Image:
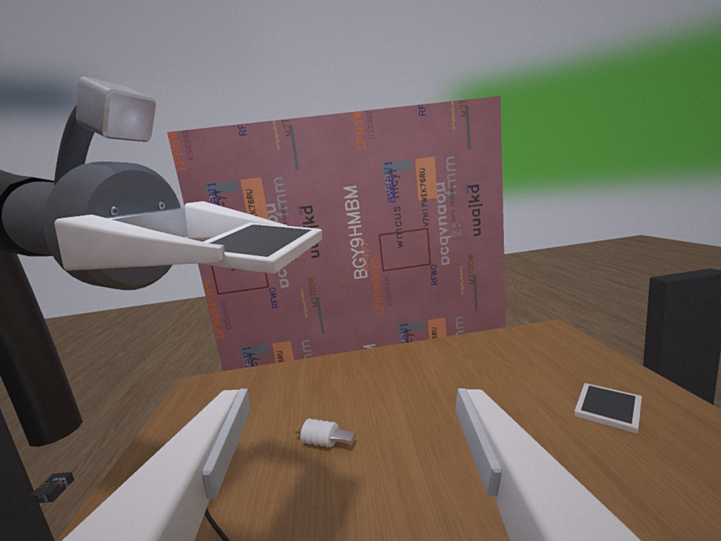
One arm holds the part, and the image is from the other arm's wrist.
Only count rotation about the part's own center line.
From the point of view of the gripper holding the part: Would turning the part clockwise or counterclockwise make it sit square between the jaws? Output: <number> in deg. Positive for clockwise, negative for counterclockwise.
-6
